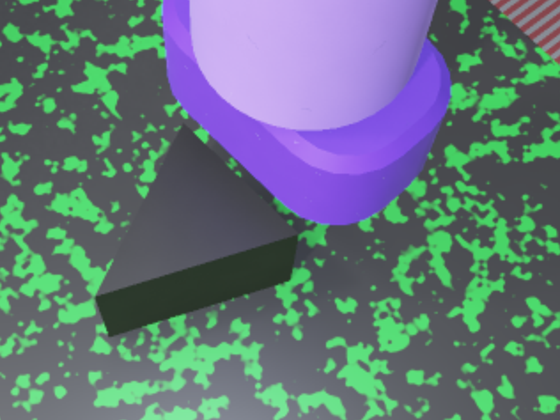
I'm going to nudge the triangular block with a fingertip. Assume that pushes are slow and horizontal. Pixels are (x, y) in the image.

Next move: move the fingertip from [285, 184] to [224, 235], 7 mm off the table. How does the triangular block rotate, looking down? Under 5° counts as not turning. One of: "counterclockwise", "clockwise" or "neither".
neither
